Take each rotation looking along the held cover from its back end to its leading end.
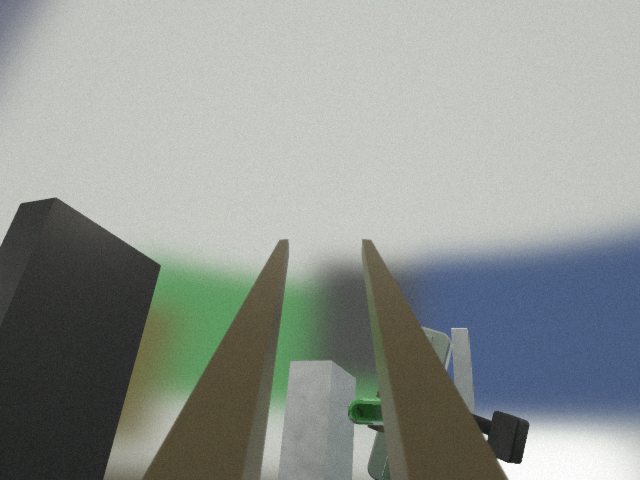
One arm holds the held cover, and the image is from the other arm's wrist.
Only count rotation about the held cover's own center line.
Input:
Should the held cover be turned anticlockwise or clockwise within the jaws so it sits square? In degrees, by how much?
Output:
16 degrees anticlockwise
